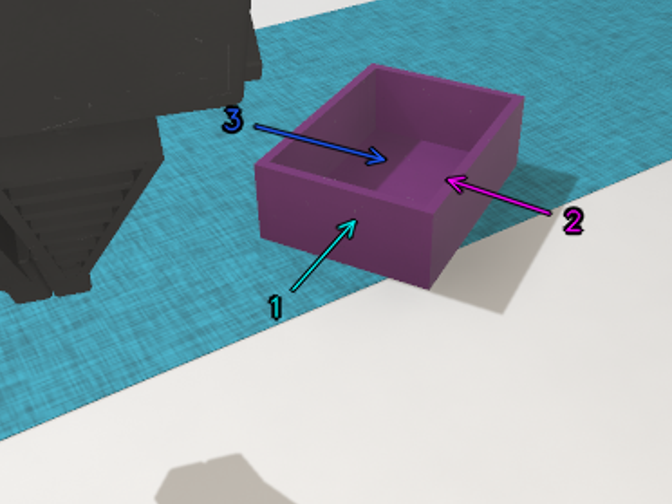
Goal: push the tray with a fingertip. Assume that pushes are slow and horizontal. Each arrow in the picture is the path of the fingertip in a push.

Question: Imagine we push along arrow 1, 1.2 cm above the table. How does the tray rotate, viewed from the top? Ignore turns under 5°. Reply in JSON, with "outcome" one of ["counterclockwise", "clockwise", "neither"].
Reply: {"outcome": "neither"}
